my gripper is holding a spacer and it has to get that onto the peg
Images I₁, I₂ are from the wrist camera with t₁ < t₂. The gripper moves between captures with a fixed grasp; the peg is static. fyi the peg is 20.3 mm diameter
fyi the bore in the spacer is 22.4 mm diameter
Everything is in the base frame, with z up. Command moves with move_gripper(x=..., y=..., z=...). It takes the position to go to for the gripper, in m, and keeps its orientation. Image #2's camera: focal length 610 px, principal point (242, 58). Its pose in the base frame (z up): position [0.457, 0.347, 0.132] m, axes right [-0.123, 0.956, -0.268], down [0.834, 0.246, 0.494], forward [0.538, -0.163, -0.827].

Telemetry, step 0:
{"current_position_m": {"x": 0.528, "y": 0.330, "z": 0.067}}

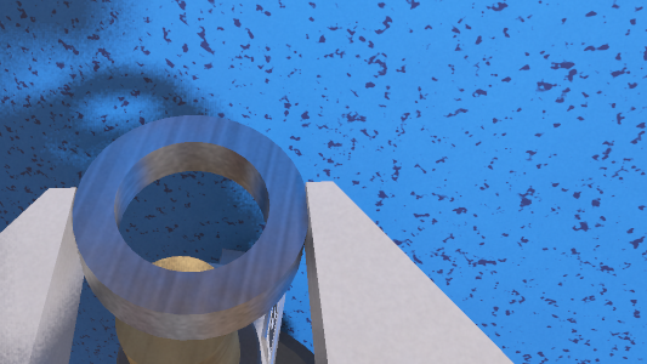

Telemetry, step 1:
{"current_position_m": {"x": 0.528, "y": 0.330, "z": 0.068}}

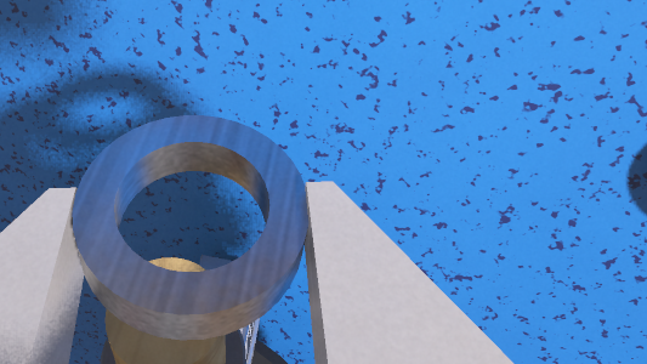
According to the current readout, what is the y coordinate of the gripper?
0.330
